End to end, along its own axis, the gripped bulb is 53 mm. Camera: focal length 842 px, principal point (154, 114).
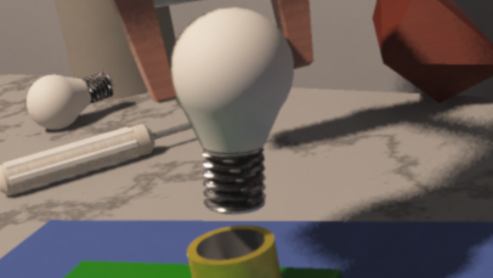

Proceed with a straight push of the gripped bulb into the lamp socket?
Not yet. Swing the gripped bulb's back end 9° left, pivoting on its leading end. Move the gripped bulb 3.3 mm left and 7.4 mm toward the camera. Then slide it straight in.
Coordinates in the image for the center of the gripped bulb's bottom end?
(234, 204)
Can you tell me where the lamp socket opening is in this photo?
(230, 243)
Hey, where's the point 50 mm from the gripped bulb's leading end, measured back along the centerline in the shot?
(229, 19)
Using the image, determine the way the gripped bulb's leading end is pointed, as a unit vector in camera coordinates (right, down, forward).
[0.05, 0.97, 0.23]
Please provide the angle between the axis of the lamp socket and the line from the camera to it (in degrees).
66°
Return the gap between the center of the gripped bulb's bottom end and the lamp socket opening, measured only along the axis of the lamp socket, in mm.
7.8 mm
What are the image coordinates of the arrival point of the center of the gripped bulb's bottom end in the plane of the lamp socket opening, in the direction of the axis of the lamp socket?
(240, 230)
